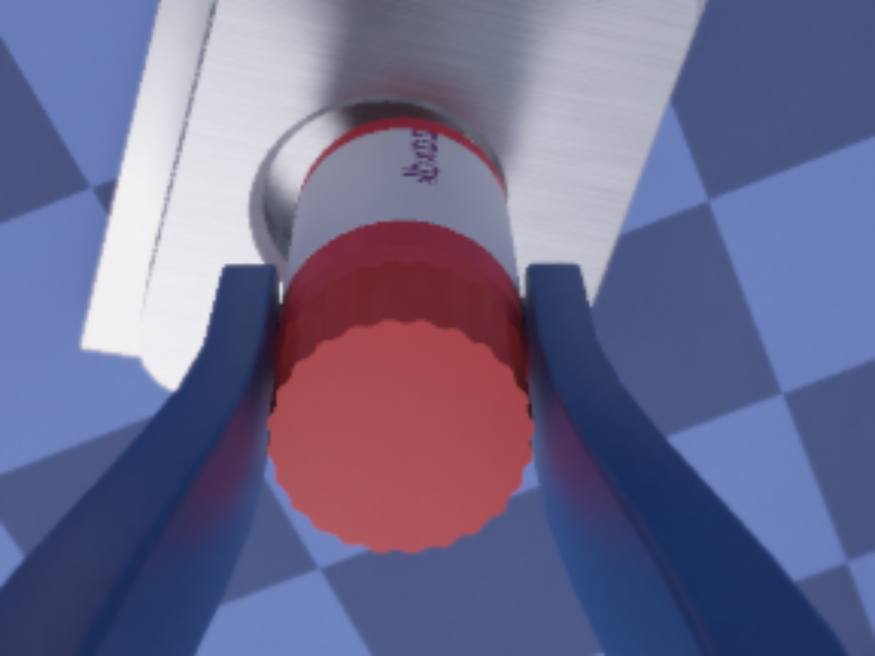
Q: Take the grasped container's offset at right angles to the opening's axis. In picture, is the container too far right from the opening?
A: Yes
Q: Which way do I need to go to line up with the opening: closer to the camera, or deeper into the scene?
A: Deeper into the scene.
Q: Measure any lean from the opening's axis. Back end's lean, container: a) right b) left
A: b
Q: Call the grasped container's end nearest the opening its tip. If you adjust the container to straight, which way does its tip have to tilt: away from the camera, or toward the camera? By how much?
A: Toward the camera, 8 degrees
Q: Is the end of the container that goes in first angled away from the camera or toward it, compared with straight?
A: away
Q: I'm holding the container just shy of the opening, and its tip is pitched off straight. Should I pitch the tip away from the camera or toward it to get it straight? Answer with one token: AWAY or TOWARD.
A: TOWARD
